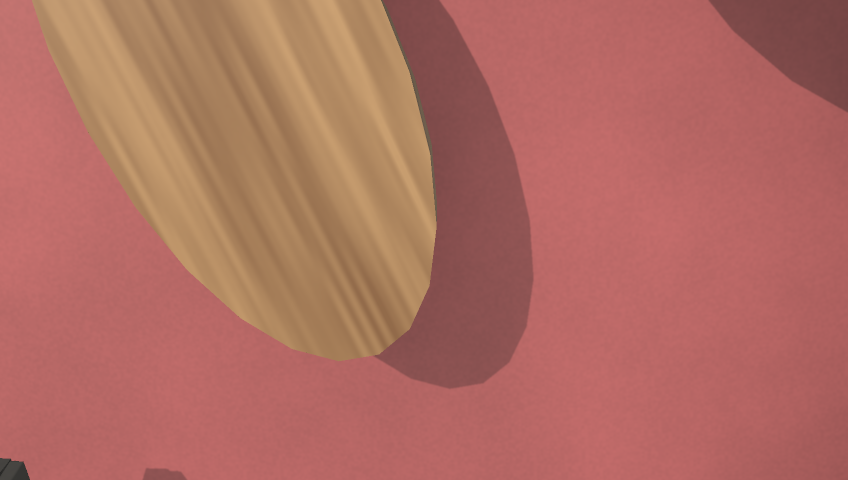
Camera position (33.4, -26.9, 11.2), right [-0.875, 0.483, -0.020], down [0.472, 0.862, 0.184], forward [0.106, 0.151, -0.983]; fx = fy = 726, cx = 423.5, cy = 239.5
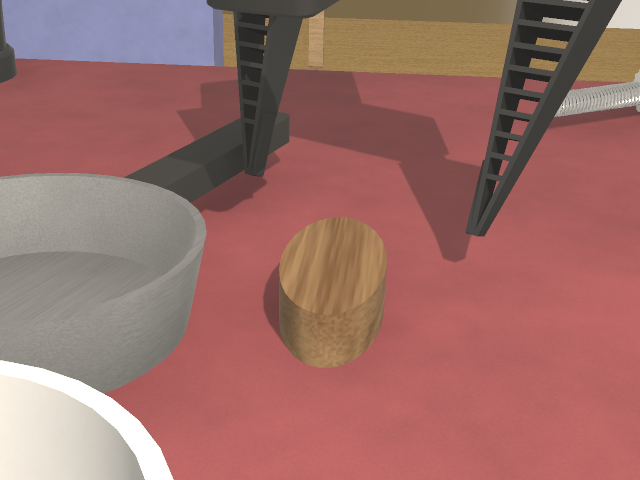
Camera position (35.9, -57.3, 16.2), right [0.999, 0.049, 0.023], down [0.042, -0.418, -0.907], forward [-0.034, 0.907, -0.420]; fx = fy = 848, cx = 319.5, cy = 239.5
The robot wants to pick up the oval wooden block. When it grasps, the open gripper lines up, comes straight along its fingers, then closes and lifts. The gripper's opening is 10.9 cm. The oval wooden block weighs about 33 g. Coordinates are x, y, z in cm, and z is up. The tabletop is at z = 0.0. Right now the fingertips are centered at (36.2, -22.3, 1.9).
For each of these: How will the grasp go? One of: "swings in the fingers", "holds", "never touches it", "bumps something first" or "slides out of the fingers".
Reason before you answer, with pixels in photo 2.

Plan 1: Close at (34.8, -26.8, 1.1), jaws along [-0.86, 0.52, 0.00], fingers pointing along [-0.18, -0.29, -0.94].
Open fingertips: (215, 230) and (443, 303)
Their height above the table: 1.1 cm
Way in: clear.
The fingers overlap it by 1.3 cm from their tips.
Width at the pads: 4.3 cm
Once gripped, the pads press on it about 10° from head-on.
Weight: about 33 g
Center of mass: (333, 284)
The pads can hold that.
Answer: holds
